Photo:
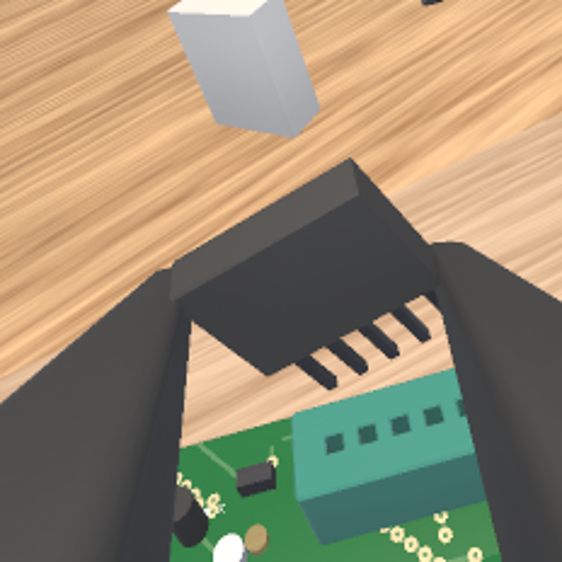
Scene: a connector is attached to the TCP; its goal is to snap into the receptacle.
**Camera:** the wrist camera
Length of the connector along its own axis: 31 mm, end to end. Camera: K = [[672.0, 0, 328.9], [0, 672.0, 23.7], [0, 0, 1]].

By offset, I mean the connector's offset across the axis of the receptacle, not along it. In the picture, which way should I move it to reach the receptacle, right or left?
left
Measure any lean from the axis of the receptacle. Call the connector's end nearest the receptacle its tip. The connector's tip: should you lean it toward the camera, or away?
toward
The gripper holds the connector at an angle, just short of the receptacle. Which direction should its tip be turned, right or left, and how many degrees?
Left, 18.6 degrees
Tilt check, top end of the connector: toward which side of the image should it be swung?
Right
